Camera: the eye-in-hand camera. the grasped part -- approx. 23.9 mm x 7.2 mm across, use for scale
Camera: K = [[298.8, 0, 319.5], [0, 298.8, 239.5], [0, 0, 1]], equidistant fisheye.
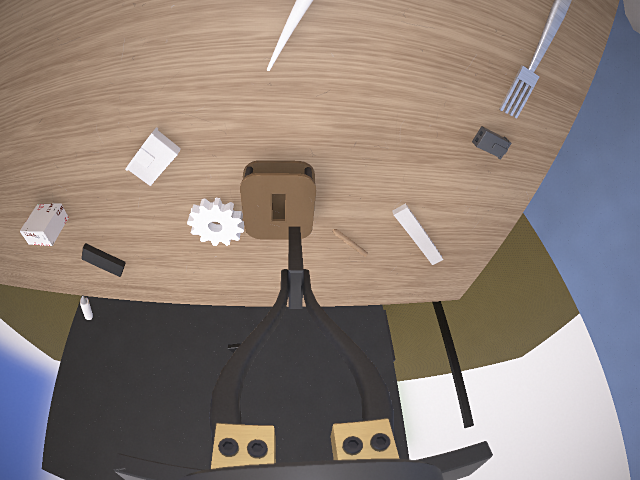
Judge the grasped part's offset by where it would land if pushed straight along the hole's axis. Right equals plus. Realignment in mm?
-11 mm
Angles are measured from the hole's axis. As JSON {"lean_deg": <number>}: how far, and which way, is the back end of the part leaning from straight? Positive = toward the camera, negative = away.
{"lean_deg": 20.9}
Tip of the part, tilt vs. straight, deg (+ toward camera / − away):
-20.9°
